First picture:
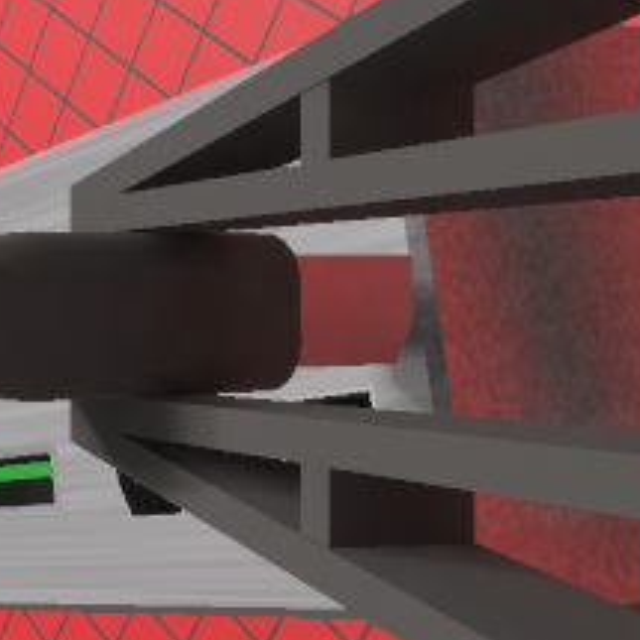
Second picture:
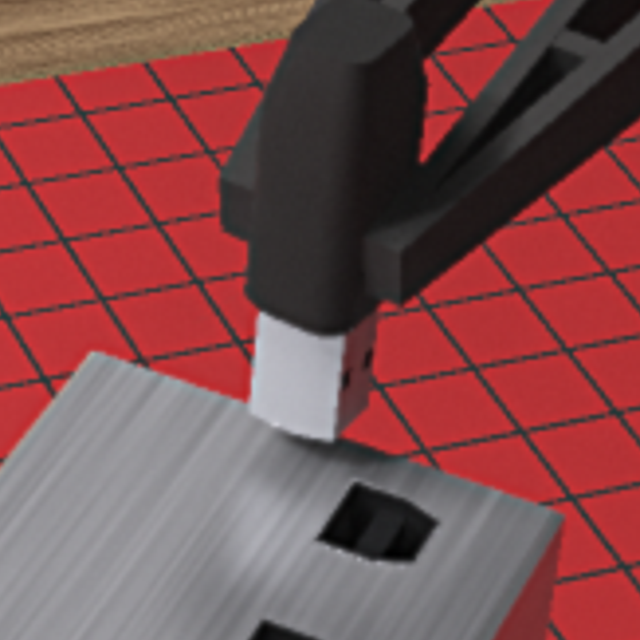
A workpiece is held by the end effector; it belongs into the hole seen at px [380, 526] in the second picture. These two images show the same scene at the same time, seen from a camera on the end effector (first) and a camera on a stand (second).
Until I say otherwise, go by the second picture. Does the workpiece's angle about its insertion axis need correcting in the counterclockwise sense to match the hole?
Yes.
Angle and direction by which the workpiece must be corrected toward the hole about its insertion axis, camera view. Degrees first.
9° counterclockwise
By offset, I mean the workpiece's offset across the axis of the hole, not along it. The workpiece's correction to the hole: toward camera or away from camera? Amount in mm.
Toward camera, 10 mm.
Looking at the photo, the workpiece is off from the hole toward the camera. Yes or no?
No
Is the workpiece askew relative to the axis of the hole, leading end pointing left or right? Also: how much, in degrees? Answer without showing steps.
Right, 1°
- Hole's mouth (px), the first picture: (330, 450)
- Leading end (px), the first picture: (365, 309)
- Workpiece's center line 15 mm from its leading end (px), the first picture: (193, 312)
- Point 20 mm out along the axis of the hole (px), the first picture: (110, 468)
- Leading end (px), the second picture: (312, 409)
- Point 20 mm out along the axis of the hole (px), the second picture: (406, 323)
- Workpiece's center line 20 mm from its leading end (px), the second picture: (333, 206)
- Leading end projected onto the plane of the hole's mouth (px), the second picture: (308, 438)
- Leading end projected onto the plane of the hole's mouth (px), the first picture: (397, 308)
